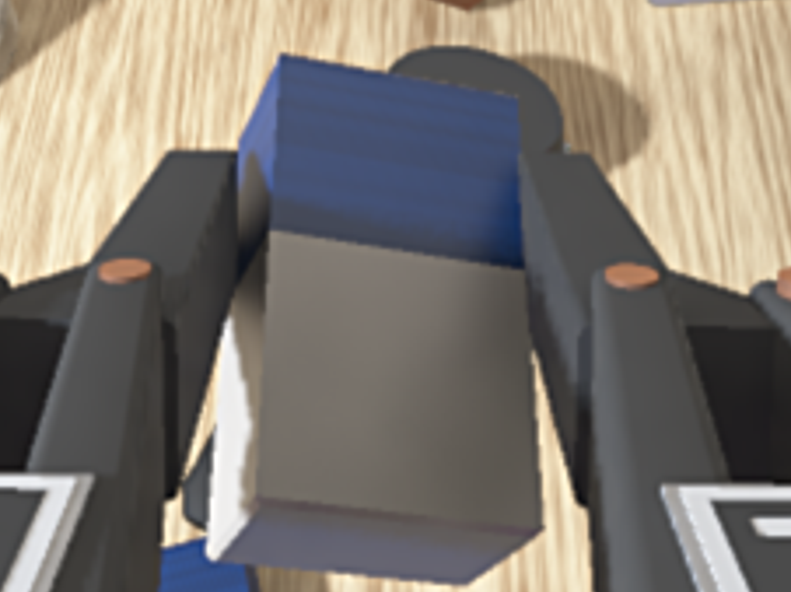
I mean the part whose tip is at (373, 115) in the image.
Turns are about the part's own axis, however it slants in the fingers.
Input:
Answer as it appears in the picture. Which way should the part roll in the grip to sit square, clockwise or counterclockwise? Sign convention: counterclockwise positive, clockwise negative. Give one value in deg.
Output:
+18
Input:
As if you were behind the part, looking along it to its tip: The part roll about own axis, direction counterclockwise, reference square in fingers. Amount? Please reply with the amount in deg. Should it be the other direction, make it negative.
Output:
-18
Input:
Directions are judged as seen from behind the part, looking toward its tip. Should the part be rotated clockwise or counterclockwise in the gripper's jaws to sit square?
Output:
Counterclockwise
